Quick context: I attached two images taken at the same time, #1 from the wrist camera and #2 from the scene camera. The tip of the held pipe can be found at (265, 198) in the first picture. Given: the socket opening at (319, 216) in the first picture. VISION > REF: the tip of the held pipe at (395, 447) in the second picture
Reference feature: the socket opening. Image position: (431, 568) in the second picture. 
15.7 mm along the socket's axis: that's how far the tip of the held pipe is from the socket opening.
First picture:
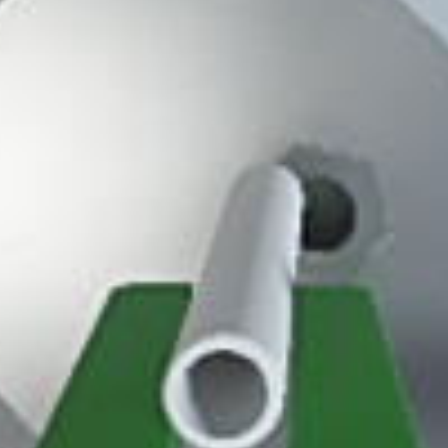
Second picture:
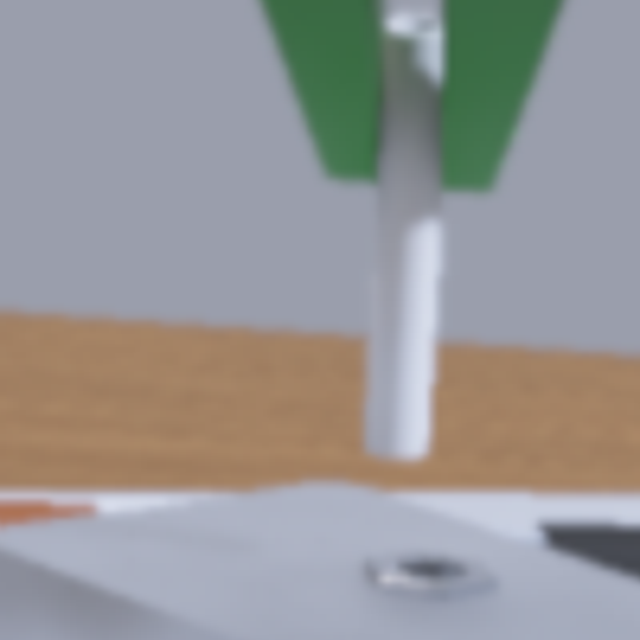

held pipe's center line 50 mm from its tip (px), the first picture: (232, 348)
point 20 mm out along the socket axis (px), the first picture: (321, 237)
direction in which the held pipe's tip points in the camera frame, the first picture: [-0.02, -0.03, 1.00]
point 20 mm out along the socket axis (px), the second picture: (444, 427)
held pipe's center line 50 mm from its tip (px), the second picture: (414, 94)
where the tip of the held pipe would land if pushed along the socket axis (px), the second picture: (385, 556)
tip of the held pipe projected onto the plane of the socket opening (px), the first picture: (268, 185)

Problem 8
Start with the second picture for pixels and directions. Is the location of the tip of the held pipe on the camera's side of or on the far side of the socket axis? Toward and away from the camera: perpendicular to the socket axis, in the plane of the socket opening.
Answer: far side

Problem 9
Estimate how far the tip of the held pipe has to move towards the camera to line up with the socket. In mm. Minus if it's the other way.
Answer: 4.2

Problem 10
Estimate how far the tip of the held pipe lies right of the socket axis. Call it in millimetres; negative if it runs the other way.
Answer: -6.6

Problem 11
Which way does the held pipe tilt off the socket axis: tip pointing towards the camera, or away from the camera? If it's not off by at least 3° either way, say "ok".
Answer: away

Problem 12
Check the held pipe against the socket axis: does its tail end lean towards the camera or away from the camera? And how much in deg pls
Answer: towards, 7.4°

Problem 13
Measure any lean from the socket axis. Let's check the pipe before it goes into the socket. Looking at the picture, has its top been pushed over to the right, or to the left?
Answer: Left

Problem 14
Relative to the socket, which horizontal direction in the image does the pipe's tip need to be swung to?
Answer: Left

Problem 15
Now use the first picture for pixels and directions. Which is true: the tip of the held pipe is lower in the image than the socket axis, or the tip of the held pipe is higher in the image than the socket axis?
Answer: higher

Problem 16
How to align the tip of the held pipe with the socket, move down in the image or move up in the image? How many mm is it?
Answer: down, 4.0 mm
